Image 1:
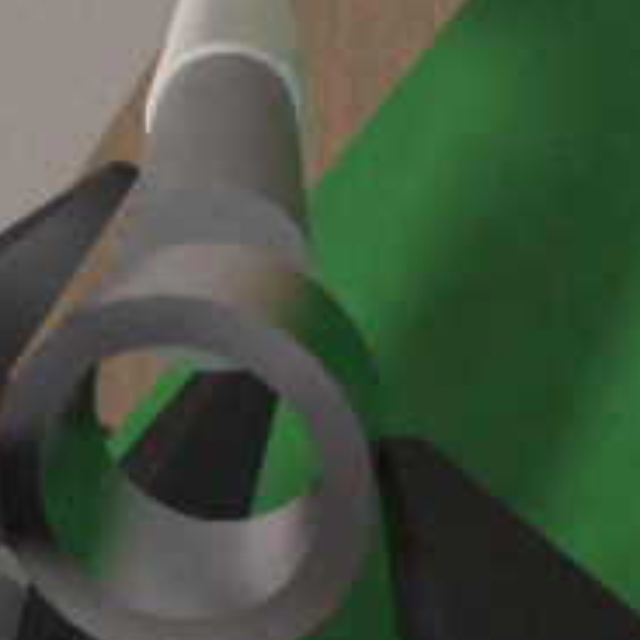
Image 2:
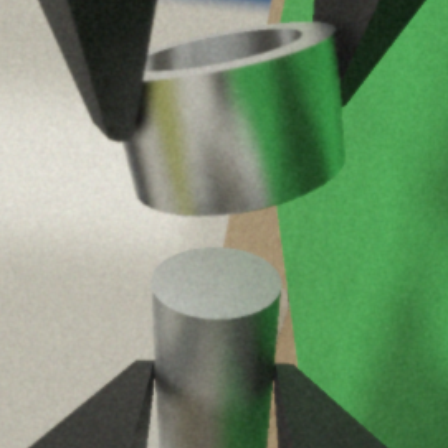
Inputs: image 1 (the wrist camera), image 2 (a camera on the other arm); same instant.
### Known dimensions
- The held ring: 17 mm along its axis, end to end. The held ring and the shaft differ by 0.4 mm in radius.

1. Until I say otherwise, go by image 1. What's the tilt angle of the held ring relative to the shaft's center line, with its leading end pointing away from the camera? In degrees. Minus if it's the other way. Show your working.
Leading end at (213, 405)
10 mm back along its center line: (193, 447)
If it were straight, that would be at (209, 464)
The difference has a component of 13.8 px nearer to the camera
At about 10.5 px/mm, that's 13.8 / 10.5 = 1.3 mm
Its back end leans asin(1.3 / 10) = 7° that way, so its leading end points further from the camera
Answer: 7
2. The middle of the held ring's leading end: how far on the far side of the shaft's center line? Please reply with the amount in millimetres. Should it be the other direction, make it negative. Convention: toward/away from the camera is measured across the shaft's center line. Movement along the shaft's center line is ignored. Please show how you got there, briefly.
Image 1: leading end at (213, 405), shaft at (211, 279)
Image 2: leading end at (237, 171), shaft at (216, 279)
Let g be the gap along the axis, d the offset away from image 1's camera, and s the offset to the right in image 1
s ≈ 1.3 mm
In image 1 it looks 11.4 mm out along the axis: 0.4 g + 0.92 d - 0.01 s = 11.4
In image 2 it looks 15.9 mm out along the axis: 0.84 g - 0.47 d + 0.27 s = 15.9
Solving: g = 20.5 mm, d = 3.5 mm
Answer: 3.5
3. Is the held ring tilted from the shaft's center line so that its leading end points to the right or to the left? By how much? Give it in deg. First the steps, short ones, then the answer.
Leading end at (213, 405)
10 mm back along its center line: (193, 447)
If it were straight, that would be at (209, 464)
The difference has a component of 17.3 px to the left
At about 11.92 px/mm, that's 17.3 / 11.92 = 1.5 mm
Its back end leans asin(1.5 / 10) = 9° that way, so its leading end points to the right
Answer: 9° right
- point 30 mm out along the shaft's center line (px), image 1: (197, 422)
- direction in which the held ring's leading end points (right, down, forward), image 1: [0.22, -0.16, 0.96]
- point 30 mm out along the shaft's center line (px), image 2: (219, 102)
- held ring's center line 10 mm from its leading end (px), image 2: (226, 103)
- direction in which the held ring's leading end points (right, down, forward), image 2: [0.18, 0.87, 0.45]
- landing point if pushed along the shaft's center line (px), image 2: (233, 288)
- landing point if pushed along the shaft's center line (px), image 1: (220, 310)
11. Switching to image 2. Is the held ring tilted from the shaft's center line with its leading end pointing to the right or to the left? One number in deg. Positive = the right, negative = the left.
11
